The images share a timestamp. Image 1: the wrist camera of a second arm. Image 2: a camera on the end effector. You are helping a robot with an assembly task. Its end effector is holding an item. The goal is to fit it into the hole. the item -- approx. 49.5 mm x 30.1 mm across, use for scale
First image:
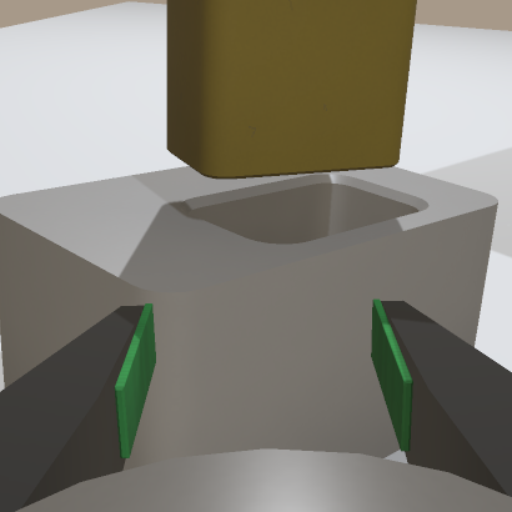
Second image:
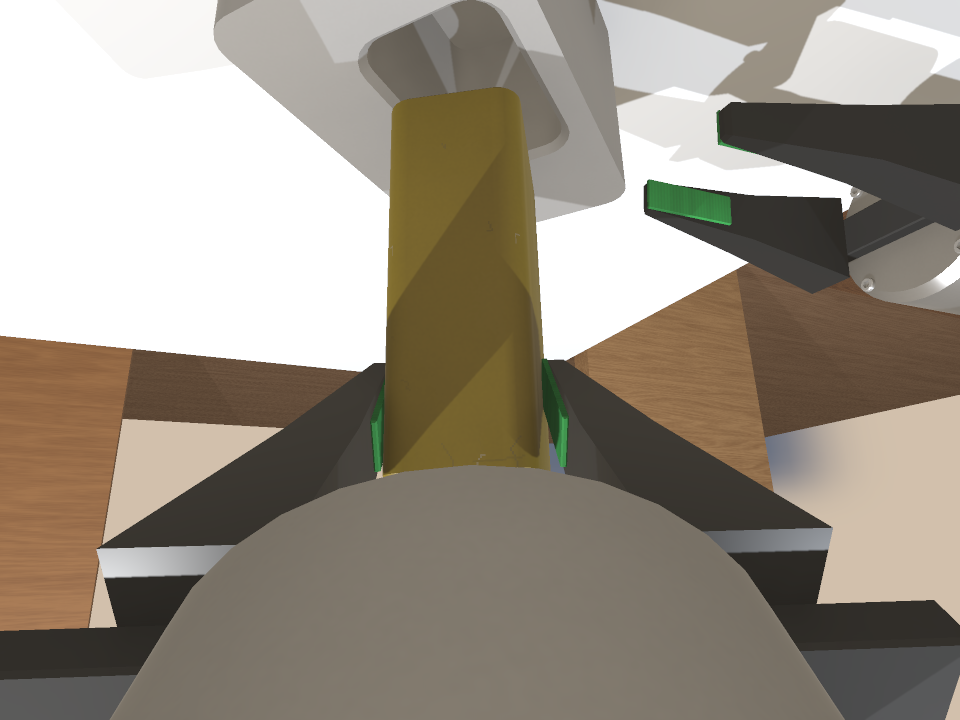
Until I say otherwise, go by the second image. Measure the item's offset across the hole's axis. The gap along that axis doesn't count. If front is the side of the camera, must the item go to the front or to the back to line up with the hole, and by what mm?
To the front, 6.8 mm.
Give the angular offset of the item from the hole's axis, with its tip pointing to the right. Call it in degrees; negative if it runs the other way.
0.0
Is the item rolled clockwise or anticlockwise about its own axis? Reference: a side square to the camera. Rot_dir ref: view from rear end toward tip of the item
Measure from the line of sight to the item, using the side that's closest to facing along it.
Anticlockwise
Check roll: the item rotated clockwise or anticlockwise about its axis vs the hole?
Clockwise
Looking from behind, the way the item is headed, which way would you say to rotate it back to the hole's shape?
Counterclockwise.
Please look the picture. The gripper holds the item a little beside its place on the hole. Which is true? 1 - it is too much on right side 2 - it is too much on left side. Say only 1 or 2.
2
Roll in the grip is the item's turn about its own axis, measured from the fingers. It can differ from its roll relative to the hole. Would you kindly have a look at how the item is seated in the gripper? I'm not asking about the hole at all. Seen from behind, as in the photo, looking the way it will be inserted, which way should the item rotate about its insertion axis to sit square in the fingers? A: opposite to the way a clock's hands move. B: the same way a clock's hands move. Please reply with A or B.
B
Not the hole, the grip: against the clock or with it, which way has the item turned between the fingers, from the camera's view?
against
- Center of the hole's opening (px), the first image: (308, 204)
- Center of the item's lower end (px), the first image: (283, 157)
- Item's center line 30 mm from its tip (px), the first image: (290, 23)
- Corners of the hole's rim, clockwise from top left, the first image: (175, 204), (332, 173), (432, 204), (275, 245)
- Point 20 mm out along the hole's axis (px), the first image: (314, 120)
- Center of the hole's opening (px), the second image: (472, 104)
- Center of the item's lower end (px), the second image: (470, 157)
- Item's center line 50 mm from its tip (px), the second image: (474, 337)
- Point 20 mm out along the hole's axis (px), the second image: (474, 170)
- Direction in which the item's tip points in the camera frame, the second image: [-0.03, -0.95, 0.31]
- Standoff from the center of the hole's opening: 11.3 mm
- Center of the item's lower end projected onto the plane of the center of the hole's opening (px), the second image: (470, 122)
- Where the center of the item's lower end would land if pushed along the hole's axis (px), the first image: (280, 204)
